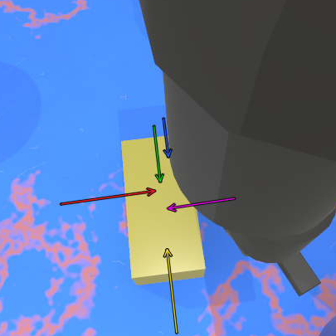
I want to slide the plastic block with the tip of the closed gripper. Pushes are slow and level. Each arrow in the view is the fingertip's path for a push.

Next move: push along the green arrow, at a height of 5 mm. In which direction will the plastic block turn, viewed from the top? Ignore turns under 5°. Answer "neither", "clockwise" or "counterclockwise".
neither
